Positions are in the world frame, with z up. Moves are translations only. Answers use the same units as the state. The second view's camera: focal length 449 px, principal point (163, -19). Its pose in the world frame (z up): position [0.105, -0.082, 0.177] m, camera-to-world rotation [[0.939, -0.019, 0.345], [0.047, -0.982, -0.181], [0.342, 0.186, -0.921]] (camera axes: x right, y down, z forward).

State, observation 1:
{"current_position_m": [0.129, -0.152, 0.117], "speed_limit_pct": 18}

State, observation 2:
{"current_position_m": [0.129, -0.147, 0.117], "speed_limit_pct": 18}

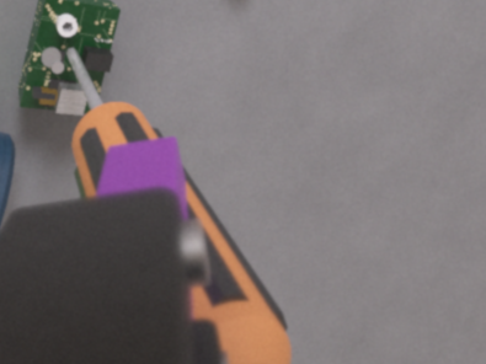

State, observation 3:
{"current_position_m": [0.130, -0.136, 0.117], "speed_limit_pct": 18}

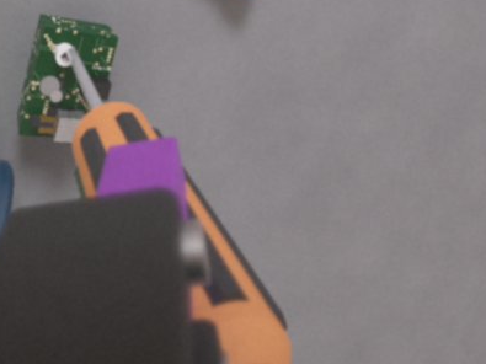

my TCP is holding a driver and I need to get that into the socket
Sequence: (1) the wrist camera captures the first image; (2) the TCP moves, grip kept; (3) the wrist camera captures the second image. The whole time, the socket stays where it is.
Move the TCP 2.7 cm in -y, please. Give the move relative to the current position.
[0.000, -0.027, 0.000]

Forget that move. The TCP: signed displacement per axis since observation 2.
[0.001, 0.011, 0.000]

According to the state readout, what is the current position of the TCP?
[0.130, -0.136, 0.117]

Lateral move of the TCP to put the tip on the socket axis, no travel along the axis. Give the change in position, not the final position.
[-0.002, -0.002, 0.000]
